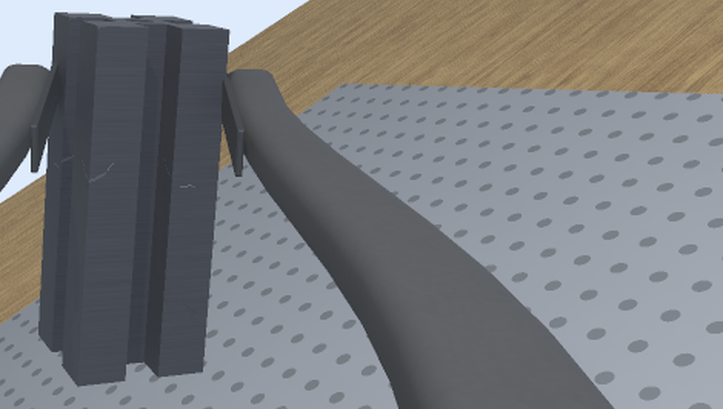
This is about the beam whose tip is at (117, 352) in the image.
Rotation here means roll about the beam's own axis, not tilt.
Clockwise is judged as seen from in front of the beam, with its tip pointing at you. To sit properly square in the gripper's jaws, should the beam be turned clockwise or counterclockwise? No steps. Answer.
counterclockwise
